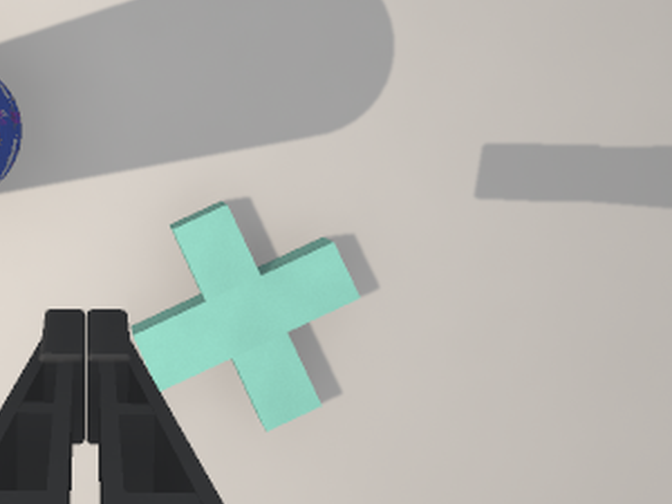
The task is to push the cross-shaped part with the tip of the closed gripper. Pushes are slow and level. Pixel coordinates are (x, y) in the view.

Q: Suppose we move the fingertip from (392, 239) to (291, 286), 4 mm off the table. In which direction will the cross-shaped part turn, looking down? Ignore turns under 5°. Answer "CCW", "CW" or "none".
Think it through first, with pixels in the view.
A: In the view, it goes mostly left.
The center of mass is at (243, 312).
The push's line passes through the center of mass.
Pushing left, through the center of mass, slides it with almost no turn.
Answer: none
